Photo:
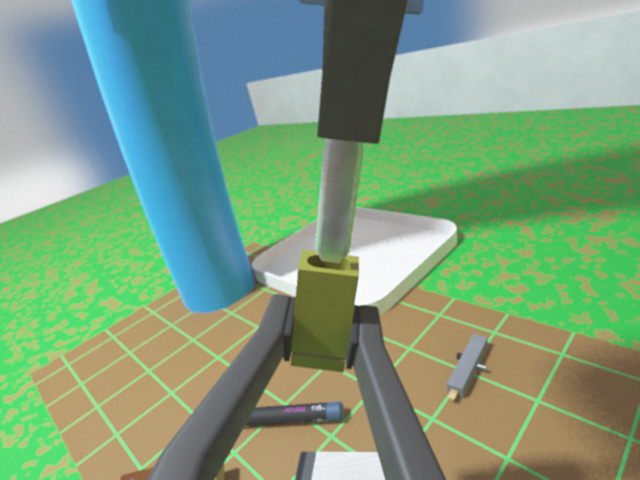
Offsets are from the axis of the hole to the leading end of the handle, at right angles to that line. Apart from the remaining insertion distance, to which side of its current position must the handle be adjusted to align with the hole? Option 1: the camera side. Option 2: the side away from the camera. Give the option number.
2
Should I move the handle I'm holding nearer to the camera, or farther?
I should move it farther.
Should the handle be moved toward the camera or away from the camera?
away from the camera
